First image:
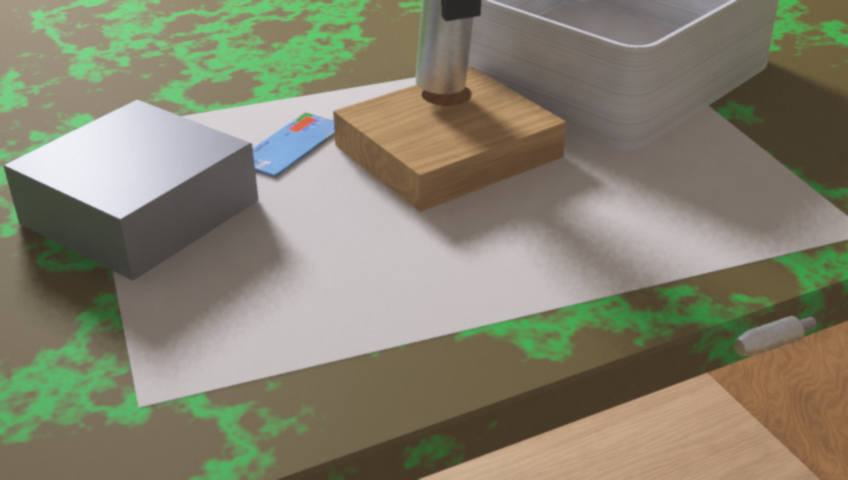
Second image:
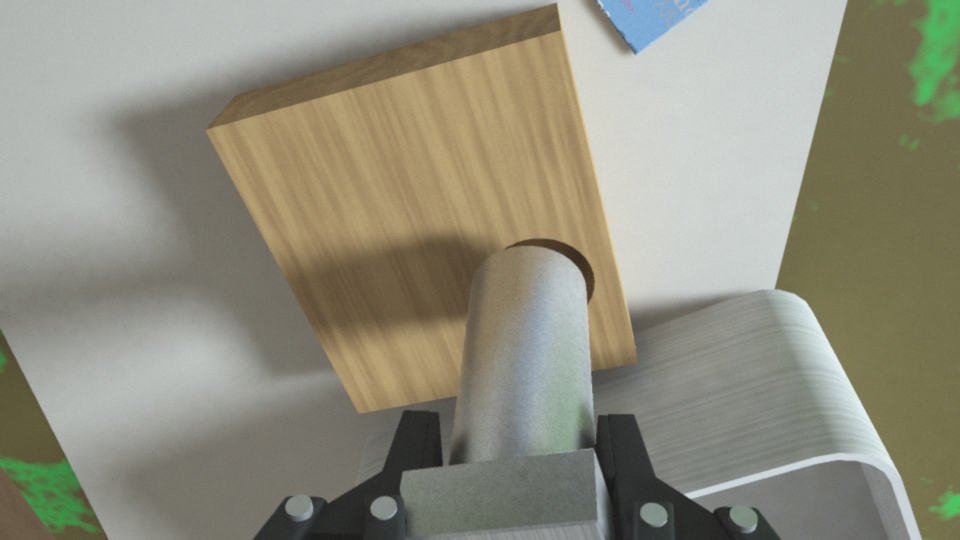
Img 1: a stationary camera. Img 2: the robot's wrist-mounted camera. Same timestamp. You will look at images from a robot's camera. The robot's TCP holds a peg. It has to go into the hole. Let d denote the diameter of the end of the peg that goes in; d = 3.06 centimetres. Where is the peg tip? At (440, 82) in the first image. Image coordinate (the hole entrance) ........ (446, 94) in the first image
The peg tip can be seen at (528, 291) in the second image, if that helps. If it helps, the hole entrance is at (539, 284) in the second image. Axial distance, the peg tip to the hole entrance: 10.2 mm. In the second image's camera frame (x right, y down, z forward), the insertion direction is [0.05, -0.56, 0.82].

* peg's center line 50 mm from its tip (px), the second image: (522, 445)
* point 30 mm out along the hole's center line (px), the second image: (541, 355)
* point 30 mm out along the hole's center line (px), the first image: (446, 48)
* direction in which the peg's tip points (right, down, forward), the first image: [-0.08, 0.82, 0.56]
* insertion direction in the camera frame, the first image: [0.01, 0.82, 0.57]
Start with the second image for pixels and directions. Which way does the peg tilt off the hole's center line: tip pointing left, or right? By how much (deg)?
right, 1.8 degrees
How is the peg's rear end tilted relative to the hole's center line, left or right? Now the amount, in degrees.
left, 1.8 degrees
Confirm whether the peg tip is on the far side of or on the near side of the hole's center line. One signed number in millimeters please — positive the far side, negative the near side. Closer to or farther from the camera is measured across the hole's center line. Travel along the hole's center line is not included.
-5
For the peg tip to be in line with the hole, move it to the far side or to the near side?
far side
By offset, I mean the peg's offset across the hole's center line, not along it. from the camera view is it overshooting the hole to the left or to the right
to the left
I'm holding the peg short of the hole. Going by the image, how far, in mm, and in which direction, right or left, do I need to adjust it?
3 mm, right
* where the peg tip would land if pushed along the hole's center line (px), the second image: (527, 269)
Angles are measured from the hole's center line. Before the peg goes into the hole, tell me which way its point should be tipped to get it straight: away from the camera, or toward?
Away
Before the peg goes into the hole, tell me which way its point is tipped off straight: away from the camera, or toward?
Toward
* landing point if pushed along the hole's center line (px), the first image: (440, 97)
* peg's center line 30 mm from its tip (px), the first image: (445, 36)
